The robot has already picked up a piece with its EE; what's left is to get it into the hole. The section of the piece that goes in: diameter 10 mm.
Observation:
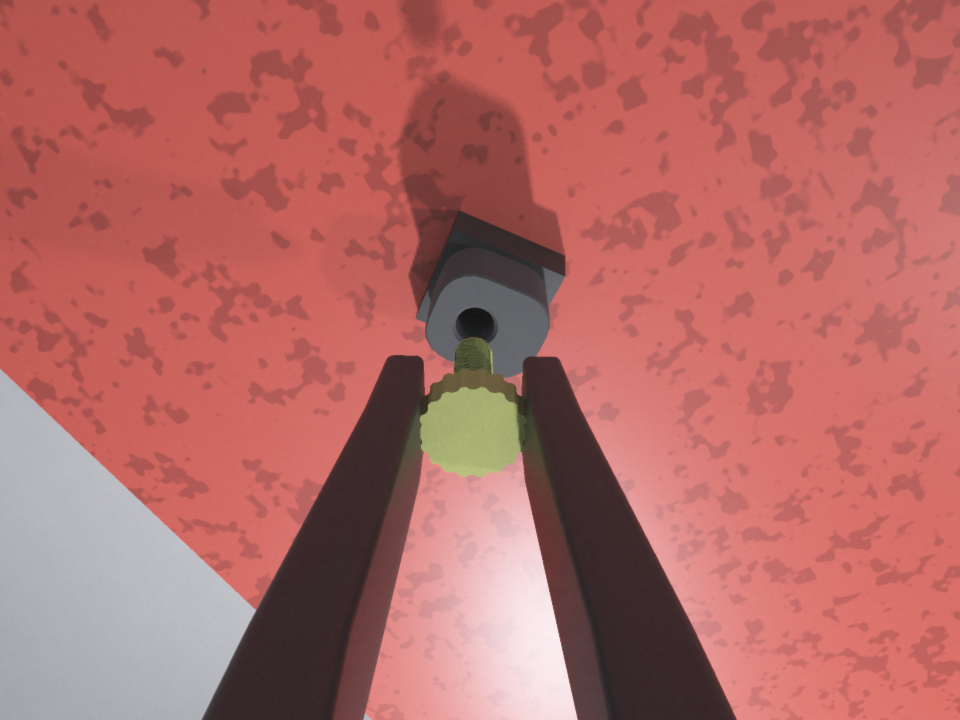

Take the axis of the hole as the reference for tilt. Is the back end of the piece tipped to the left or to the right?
right

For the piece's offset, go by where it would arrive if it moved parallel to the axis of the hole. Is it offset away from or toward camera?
Toward
